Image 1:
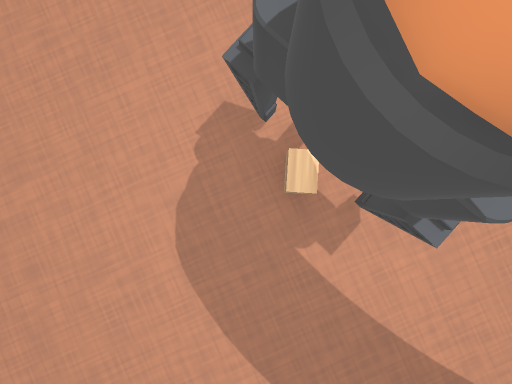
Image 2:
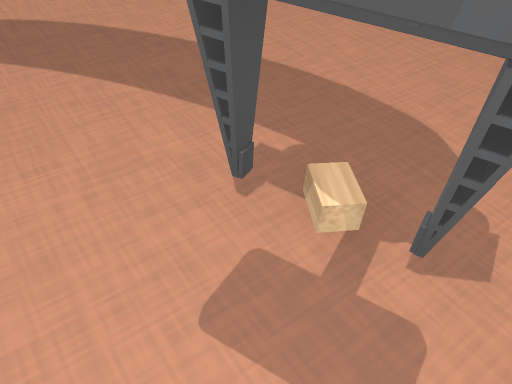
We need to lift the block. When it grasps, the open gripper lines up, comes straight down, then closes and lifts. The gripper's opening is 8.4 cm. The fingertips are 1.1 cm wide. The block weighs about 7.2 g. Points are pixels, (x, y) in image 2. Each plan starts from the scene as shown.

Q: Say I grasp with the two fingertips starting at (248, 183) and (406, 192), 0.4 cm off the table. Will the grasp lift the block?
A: Yes.

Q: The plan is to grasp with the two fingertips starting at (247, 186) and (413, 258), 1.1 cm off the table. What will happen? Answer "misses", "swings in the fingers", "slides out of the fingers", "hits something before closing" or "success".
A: slides out of the fingers

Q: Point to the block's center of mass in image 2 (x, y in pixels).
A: (332, 196)

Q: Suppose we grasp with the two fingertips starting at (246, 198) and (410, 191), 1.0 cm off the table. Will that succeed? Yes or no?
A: Yes

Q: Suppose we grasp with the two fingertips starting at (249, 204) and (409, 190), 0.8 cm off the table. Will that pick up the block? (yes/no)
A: yes

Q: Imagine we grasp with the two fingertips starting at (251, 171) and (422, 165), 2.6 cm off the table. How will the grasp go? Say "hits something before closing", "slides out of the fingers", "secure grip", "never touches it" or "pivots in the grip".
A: never touches it

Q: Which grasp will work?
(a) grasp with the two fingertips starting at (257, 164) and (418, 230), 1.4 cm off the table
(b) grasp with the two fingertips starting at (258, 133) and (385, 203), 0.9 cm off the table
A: (a)

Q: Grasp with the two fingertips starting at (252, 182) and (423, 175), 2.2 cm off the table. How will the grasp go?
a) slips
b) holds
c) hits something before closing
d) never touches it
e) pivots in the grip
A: d

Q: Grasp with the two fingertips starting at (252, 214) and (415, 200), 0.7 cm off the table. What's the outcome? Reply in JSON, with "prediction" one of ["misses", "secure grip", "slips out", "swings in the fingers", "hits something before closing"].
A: {"prediction": "secure grip"}

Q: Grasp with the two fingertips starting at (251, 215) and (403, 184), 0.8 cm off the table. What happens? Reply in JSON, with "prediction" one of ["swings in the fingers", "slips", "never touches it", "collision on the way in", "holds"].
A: {"prediction": "holds"}
